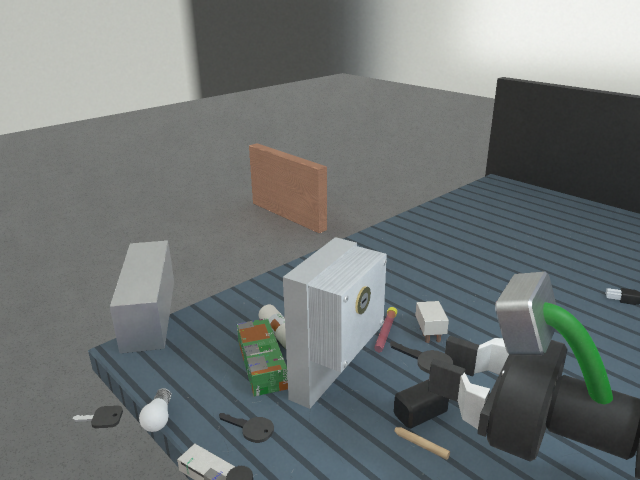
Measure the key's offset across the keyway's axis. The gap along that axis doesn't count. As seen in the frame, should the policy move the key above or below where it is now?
Above
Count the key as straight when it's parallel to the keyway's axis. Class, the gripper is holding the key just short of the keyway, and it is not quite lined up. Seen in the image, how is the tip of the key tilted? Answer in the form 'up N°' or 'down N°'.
up 4°
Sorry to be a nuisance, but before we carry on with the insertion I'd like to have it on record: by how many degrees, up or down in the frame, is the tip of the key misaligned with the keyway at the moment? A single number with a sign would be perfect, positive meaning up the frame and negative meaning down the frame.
+4°
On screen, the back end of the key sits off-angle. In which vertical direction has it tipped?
Down
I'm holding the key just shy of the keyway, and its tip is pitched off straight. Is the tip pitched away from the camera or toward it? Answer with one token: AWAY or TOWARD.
AWAY
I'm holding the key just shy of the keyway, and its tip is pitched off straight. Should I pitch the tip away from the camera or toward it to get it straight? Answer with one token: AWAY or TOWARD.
TOWARD
